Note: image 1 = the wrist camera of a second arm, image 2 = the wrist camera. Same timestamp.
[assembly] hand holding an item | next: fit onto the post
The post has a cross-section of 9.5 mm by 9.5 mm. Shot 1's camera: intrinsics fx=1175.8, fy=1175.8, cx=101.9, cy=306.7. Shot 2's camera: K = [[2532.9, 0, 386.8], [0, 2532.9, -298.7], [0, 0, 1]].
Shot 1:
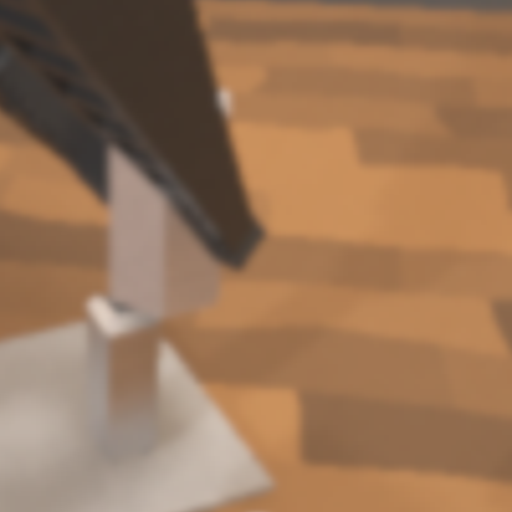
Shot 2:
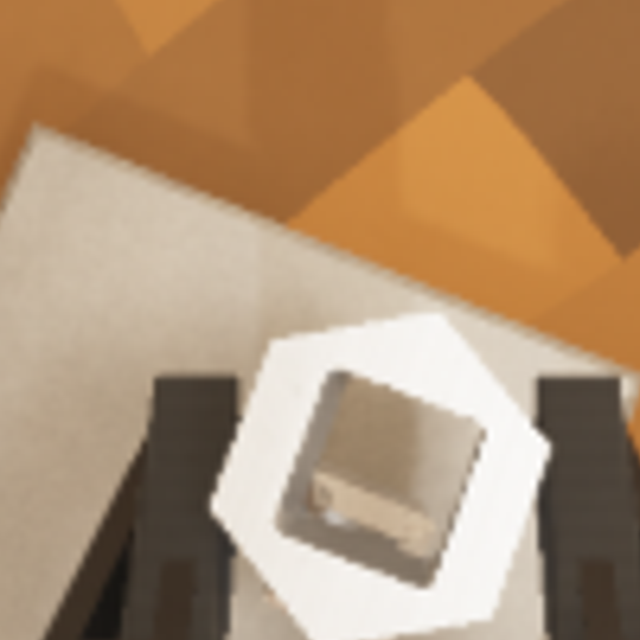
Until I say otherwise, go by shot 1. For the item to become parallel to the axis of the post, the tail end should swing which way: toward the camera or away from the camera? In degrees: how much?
toward, 2°
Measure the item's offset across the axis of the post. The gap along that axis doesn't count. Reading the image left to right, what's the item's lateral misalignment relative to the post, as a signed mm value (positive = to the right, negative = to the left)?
+6.6 mm
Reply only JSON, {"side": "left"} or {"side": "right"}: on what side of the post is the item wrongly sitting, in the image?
{"side": "right"}
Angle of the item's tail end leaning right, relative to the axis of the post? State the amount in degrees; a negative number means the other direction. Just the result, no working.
-1
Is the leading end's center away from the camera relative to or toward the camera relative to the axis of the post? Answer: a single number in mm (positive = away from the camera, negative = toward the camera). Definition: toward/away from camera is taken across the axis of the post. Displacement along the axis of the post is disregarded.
2.7
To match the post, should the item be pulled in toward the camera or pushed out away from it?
Pulled in
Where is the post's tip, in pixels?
[124, 302]
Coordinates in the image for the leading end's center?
[165, 286]
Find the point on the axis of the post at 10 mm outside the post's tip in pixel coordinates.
[125, 249]
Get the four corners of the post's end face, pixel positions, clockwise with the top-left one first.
[92, 294], [136, 284], [156, 310], [111, 320]
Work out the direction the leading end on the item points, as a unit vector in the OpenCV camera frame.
[0.01, 0.84, 0.55]
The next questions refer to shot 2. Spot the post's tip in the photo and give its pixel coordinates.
[349, 562]
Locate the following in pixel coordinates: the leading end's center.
[392, 466]
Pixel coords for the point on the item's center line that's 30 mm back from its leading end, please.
[380, 476]
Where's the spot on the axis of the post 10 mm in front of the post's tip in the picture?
[348, 573]
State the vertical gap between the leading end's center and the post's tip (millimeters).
1.5 mm
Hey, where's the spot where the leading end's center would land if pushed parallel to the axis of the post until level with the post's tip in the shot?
[392, 465]
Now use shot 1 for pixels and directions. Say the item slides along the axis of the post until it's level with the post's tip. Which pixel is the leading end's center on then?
[165, 294]
